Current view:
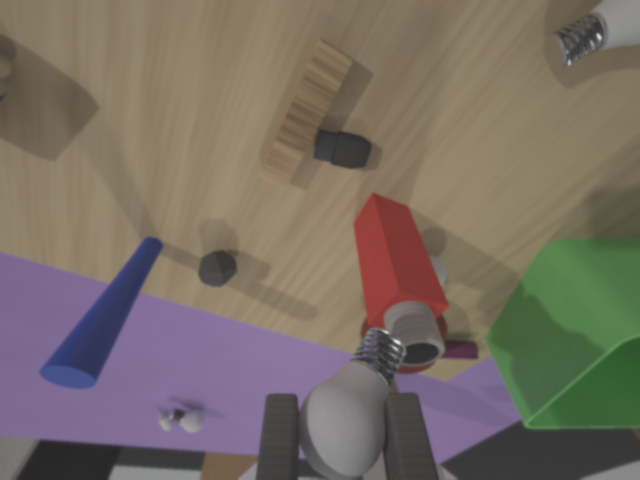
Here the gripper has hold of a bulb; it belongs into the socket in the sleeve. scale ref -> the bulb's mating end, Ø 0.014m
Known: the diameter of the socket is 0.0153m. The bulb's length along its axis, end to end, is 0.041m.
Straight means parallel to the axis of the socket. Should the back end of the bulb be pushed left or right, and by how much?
Right, 34°
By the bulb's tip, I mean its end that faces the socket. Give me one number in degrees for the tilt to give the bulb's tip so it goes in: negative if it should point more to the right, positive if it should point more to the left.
+34°
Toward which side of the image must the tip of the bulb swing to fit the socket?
Left
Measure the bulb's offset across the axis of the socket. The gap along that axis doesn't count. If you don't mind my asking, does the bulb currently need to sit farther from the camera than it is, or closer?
farther
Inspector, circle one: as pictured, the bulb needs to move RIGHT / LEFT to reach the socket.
Right
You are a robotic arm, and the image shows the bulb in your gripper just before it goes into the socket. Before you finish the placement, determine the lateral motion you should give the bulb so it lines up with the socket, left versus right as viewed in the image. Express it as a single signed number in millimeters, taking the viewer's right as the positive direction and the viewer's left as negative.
+9.4 mm
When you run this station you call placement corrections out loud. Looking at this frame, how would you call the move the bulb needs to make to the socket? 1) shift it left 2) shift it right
2
